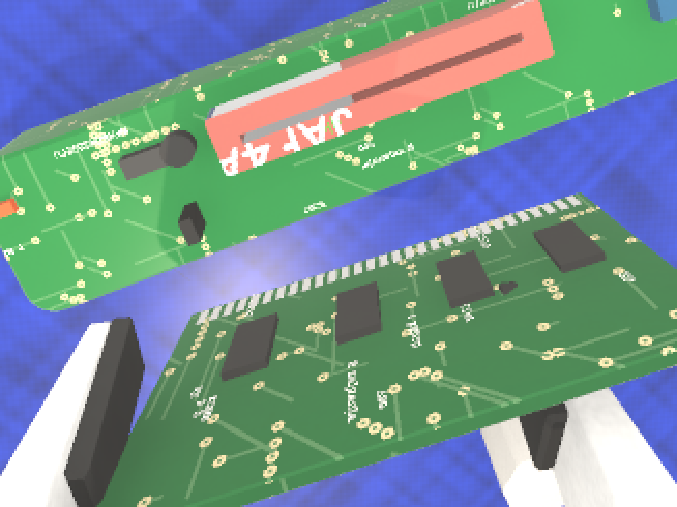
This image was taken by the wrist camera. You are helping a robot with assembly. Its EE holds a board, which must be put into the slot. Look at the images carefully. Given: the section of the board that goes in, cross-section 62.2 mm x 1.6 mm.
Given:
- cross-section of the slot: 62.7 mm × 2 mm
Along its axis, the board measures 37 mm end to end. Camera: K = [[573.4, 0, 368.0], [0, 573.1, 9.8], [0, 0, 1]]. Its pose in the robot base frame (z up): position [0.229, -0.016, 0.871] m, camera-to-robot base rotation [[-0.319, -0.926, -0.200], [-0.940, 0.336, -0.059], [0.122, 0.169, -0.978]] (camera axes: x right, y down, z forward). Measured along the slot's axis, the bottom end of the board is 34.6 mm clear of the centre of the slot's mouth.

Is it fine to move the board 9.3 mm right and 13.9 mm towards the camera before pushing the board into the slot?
Not yet. Swing the board's rear end 10.8° away from the camera, pivoting on its leading end. Turn it 2.7° counterclockwise, as seen from its rear end. Then make that move, and guide it straight in.
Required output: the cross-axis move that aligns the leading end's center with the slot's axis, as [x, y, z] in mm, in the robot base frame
[13.9, -9.2, 0.0]
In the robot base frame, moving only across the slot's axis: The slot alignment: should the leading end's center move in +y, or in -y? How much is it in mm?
9.2 mm -y
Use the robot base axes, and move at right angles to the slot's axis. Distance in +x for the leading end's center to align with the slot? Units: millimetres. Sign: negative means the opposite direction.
13.9
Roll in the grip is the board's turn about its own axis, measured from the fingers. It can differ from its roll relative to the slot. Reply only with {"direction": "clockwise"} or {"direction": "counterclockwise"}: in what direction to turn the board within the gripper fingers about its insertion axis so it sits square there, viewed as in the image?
{"direction": "clockwise"}
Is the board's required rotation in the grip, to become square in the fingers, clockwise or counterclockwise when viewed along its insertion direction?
Clockwise
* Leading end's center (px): (389, 257)
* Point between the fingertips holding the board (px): (322, 323)
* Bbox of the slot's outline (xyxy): [242, 33, 521, 143]
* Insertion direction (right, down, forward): [-0.12, -0.17, 0.98]
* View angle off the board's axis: 23.8°
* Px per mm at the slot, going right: 4.8
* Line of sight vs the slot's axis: 19.4°
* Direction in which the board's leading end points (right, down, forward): [-0.03, 0.00, 1.00]
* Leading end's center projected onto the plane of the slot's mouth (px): (363, 161)
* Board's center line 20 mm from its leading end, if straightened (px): (416, 356)
